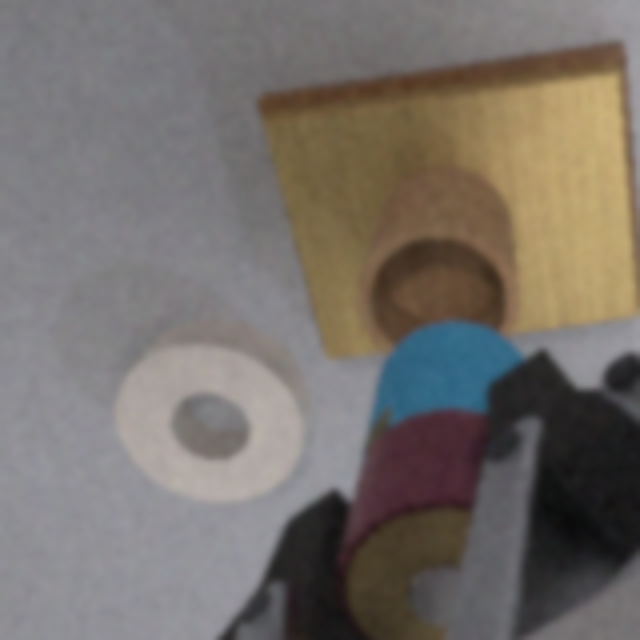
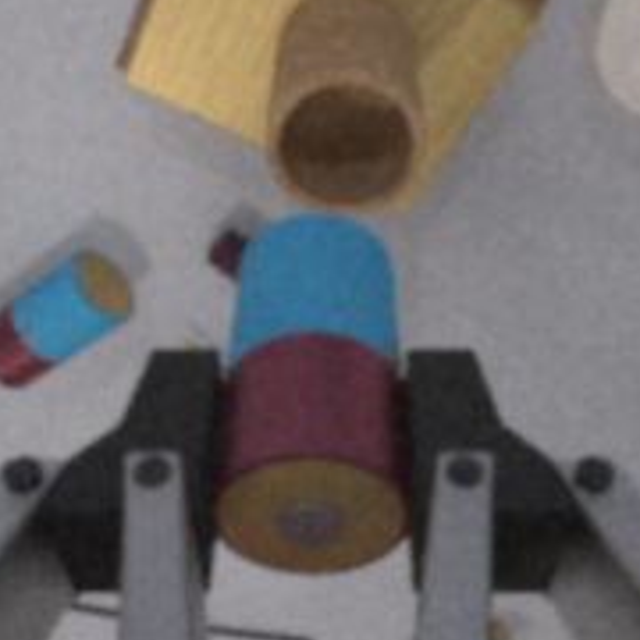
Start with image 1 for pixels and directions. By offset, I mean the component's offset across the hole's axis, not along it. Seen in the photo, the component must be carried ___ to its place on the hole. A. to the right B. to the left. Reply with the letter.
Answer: B
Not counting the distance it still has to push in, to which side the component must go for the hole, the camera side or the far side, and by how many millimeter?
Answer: To the far side, 3 mm.
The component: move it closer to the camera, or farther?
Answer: Farther
